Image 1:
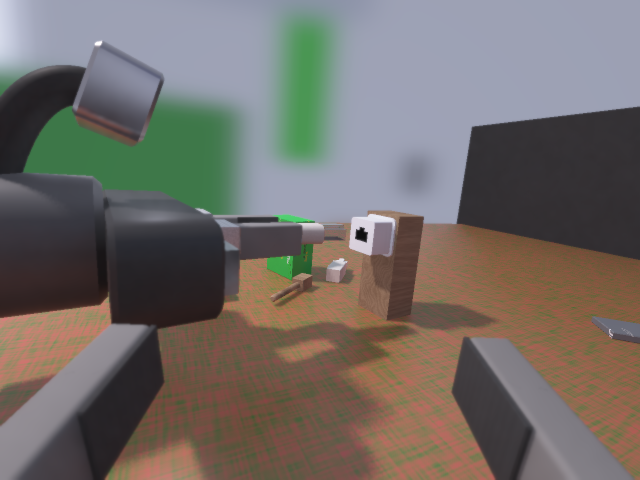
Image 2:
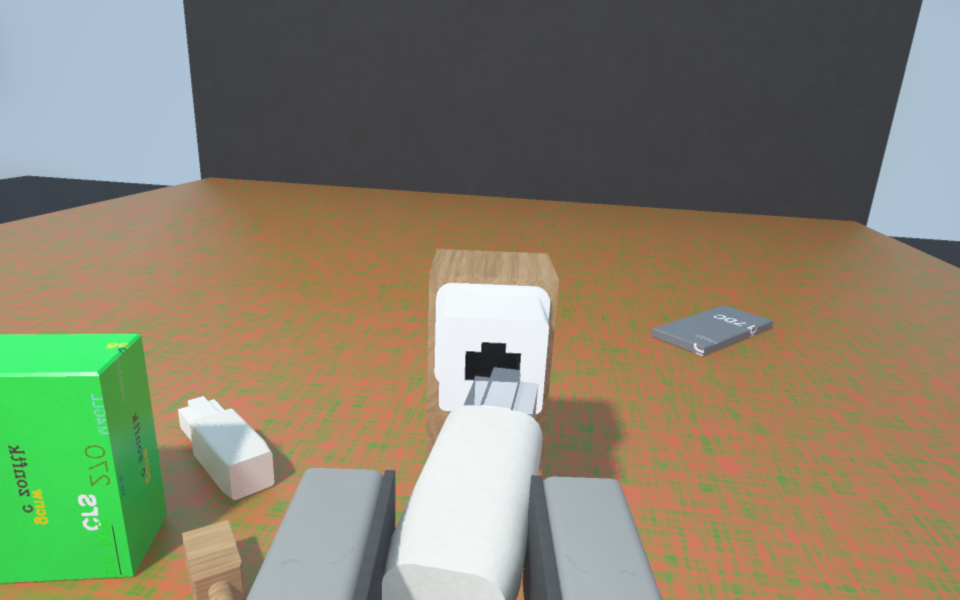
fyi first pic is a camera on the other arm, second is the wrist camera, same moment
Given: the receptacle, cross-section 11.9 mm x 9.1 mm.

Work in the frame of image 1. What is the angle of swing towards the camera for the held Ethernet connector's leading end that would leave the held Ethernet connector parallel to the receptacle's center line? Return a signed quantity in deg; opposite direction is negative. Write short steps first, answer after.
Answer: Leading end at [341, 233]
20 mm back along its center line: [312, 233]
If it were straight, that would be at [315, 234]
The difference has a component of 3.2 px away from the camera
At about 0.92 px/mm, that's 3.2 / 0.92 = 3.5 mm
Its rear end leans asin(3.5 / 20) = 10° that way, so its leading end points towards the camera
Answer: -10

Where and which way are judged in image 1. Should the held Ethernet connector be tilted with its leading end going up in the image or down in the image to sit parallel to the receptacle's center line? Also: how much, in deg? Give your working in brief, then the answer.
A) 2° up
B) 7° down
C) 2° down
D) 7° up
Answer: Leading end at [341, 233]
20 mm back along its center line: [312, 233]
If it were straight, that would be at [315, 234]
The difference has a component of 1.2 px up in the image
At about 1.68 px/mm, that's 1.2 / 1.68 = 0.7 mm
Its rear end leans asin(0.7 / 20) = 2° that way, so its leading end points down in the image
Answer: A

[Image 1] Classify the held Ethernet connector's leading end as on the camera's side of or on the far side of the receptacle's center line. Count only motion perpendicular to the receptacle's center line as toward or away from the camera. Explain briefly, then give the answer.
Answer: Image 1: leading end at [341, 233], receptacle at [361, 235]
Image 2: leading end at [506, 395], receptacle at [492, 366]
Let g be the gap along the axis, d the offset away from image 1's camera, and s the offset downward in image 1
s ≈ -2.3 mm
In image 1 it looks 12.0 mm out along the axis: 0.75 g + 0.66 d = 12.0
In image 2 it looks 2.2 mm across the axis (right is positive): -0.99 d + 0.12 s = 2.2
Solving: g = 18.2 mm, d = -2.5 mm
Answer: Camera's side

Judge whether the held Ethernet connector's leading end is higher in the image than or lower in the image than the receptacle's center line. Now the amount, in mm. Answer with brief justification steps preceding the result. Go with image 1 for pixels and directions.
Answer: Leading end at [341, 233], receptacle at [361, 235]
Gap along the axis ≈ 18.2 mm
Pushed straight in, it lands at [363, 232]
Its miss has a component of 3.5 px up in the image
Scale that way ≈ 1.52 px/mm
Offset = 3.5 / 1.52 = 2.3 mm
Answer: Higher, 2.3 mm

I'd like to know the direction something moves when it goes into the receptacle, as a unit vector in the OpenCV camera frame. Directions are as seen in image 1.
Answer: [0.83, -0.05, 0.56]

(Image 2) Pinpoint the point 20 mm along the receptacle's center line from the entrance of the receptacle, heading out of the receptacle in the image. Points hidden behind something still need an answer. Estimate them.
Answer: [494, 413]

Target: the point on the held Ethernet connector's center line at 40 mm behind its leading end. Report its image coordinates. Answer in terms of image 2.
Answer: [461, 542]

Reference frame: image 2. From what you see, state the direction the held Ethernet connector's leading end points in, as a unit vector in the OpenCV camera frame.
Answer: [0.18, -0.31, 0.93]

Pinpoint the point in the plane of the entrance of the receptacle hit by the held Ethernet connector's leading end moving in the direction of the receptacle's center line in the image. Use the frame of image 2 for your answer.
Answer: [502, 355]
